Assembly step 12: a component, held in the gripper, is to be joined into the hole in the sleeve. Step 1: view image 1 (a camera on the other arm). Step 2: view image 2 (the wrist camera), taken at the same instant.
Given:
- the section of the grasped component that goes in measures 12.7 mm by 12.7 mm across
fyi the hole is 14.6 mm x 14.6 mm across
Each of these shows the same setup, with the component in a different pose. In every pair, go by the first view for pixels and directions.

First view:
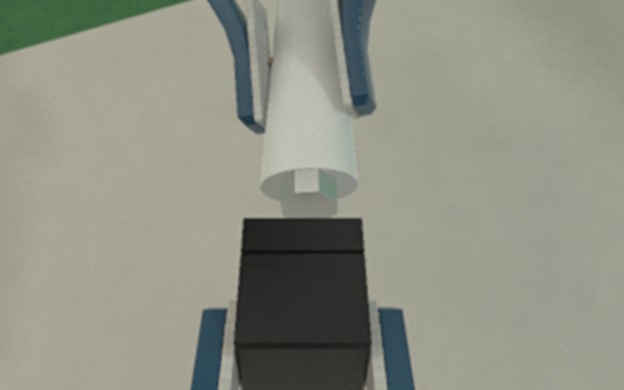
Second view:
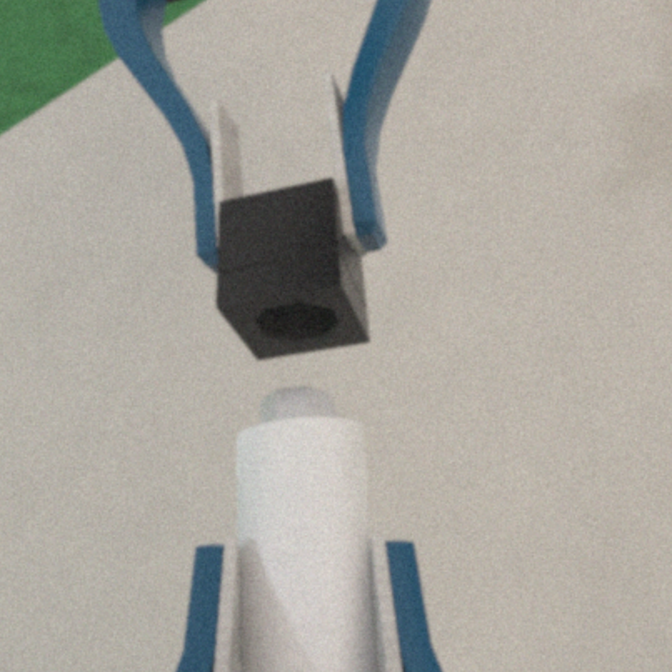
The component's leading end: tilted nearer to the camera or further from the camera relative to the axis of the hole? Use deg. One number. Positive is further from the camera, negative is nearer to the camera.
0

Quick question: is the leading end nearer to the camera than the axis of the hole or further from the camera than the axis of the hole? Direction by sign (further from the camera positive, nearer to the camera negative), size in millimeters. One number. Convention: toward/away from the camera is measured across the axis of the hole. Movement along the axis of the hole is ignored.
+4.3

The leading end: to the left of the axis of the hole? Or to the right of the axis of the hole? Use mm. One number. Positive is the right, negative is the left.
+1.4

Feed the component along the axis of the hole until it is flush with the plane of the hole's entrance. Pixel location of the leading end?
[309, 261]

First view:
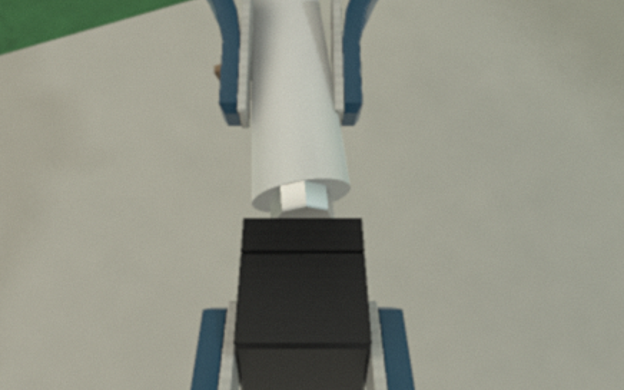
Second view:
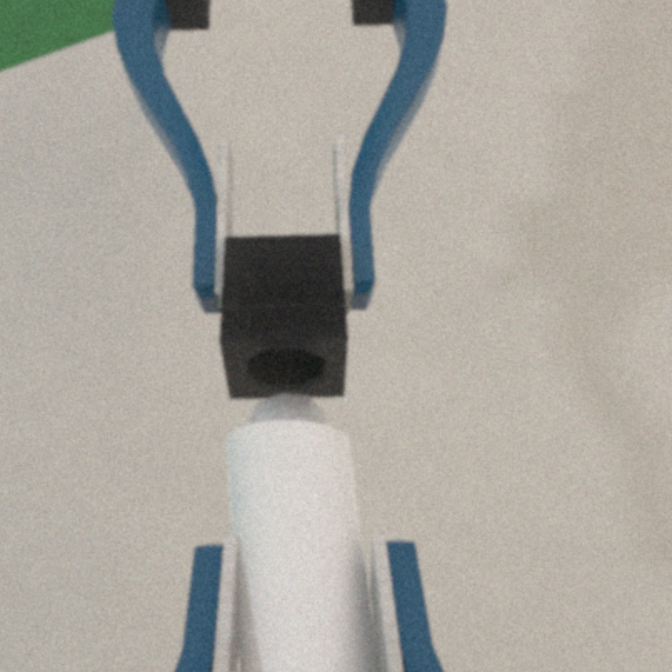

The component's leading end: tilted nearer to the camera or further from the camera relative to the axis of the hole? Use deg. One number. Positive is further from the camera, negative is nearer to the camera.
+7

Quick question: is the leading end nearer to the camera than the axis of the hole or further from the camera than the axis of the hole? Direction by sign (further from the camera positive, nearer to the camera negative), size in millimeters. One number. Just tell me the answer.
+1.6

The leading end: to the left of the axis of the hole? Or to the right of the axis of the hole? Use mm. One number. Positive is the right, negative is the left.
+0.1

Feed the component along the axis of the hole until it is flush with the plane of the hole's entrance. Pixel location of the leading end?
[302, 254]

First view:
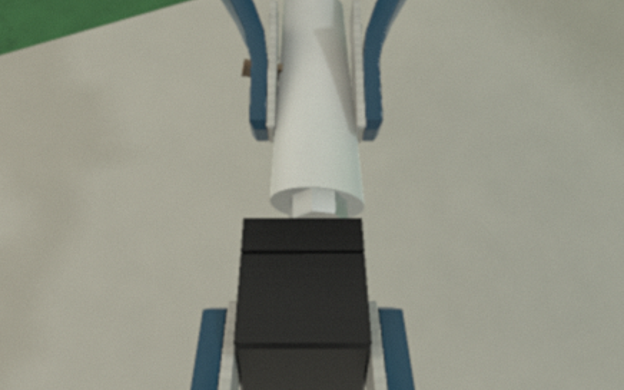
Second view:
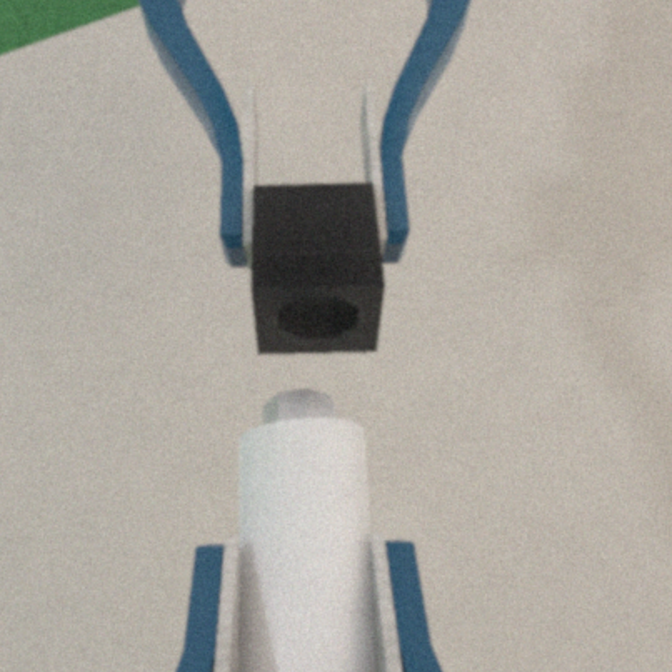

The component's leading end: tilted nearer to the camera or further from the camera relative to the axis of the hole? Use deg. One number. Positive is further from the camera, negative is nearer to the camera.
+2

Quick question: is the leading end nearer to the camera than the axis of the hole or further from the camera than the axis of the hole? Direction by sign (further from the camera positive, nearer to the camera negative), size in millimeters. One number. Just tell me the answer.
+9.9

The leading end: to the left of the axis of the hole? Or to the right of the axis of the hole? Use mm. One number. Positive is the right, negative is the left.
+3.3

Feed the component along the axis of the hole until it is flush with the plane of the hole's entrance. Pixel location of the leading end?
[318, 275]

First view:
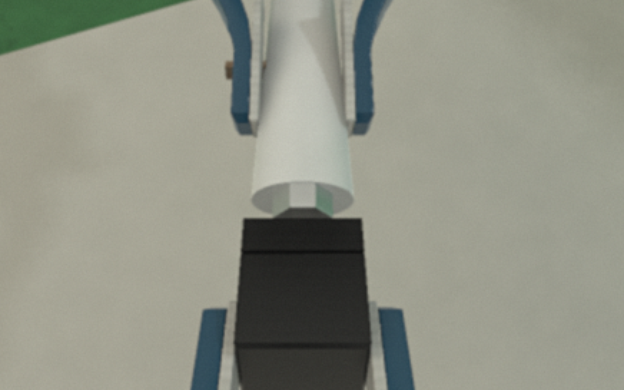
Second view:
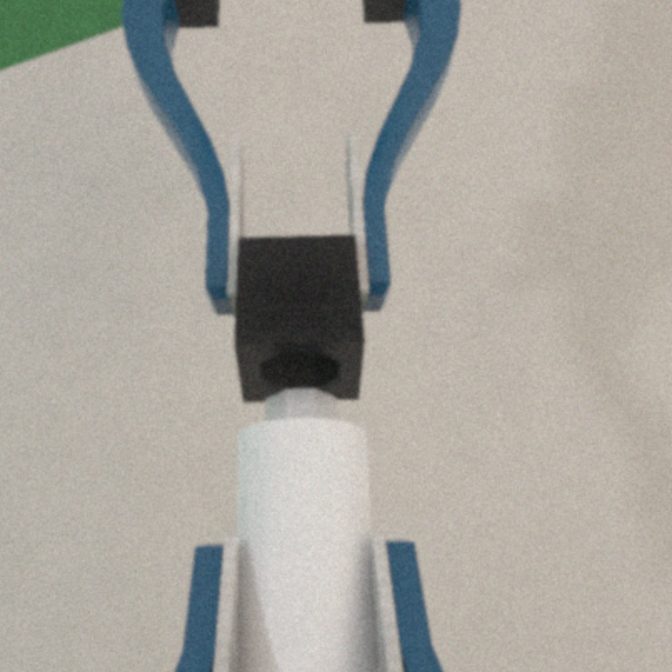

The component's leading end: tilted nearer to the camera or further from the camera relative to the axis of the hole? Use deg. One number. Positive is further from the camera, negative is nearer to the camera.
0

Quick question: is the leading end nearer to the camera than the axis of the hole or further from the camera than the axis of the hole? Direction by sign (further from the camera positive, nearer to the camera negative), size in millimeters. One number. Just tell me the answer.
0.0

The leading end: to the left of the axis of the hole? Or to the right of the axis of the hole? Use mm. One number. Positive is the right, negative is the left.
0.0

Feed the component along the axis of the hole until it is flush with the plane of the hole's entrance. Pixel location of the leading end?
[302, 250]

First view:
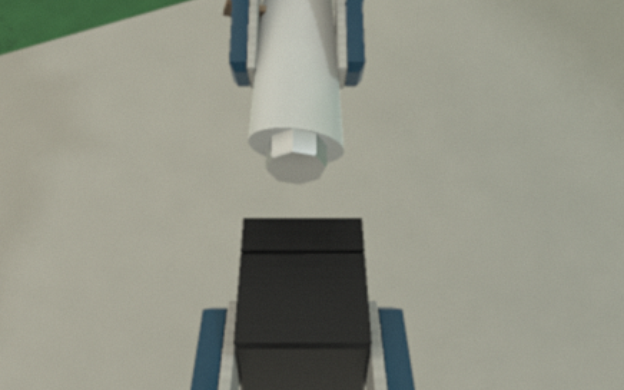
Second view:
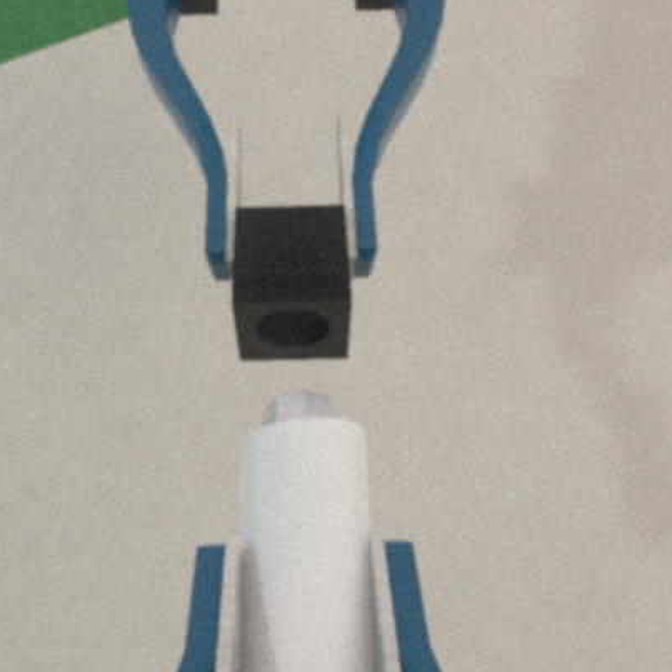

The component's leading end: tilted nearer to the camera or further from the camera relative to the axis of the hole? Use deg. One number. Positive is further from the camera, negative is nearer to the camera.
+4

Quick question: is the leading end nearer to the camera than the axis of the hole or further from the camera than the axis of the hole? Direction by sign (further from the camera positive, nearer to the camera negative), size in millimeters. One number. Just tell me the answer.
-3.1

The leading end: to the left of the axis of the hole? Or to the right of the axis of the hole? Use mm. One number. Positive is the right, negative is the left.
-1.4

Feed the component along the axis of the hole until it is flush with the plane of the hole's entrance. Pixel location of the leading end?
[295, 241]
